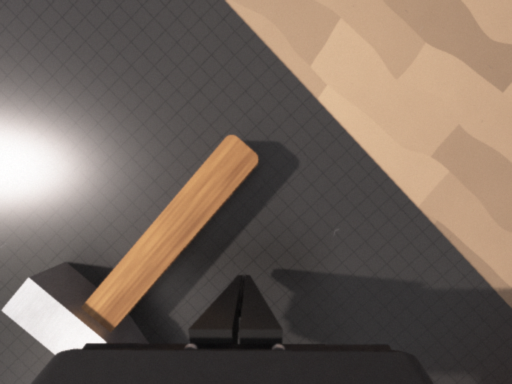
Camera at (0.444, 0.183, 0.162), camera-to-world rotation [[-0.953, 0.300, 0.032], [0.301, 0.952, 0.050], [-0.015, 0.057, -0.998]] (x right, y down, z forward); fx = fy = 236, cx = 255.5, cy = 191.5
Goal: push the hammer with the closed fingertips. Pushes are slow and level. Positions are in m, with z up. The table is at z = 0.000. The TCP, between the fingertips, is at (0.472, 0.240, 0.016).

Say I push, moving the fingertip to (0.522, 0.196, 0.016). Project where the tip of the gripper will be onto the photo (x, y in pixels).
(148, 236)

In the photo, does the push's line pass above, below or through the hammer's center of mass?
Above it

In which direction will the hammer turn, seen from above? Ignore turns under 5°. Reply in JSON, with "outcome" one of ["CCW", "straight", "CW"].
{"outcome": "CCW"}
